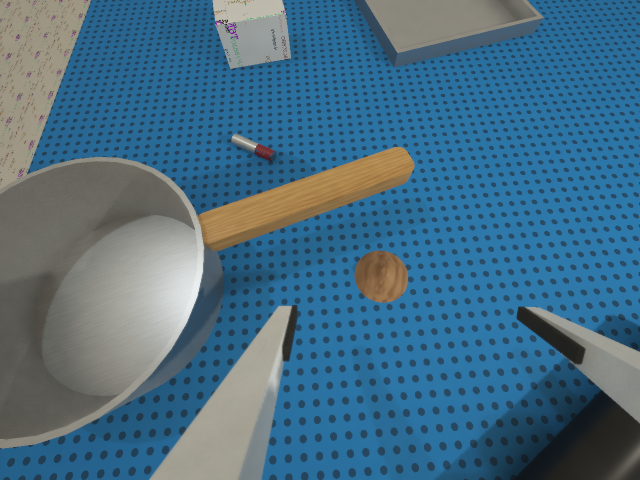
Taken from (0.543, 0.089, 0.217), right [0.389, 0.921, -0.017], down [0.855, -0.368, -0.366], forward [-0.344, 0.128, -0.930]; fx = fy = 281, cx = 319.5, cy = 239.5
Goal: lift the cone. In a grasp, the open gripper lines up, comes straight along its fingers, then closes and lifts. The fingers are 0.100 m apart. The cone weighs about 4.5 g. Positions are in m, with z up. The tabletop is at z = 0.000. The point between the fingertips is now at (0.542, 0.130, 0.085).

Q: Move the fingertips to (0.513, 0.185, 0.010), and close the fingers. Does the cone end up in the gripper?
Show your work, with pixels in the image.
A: Open fingertips: (360, 260) and (491, 260)
Their height above the table: 0.010 m
Way in: clear.
The fingers overlap it by 0.007 m from their tips.
They only catch its edge, so the first finger pushes it aside.
Answer: No
